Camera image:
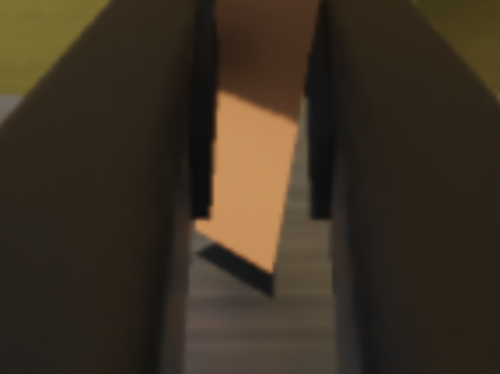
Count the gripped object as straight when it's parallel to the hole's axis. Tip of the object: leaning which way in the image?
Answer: Left
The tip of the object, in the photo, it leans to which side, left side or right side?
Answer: left
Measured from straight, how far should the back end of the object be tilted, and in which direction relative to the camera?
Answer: 8.6°, toward the camera
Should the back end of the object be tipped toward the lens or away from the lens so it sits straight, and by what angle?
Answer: Toward the lens, 8.6°
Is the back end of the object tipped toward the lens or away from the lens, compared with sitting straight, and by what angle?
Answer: Away from the lens, 8.6°
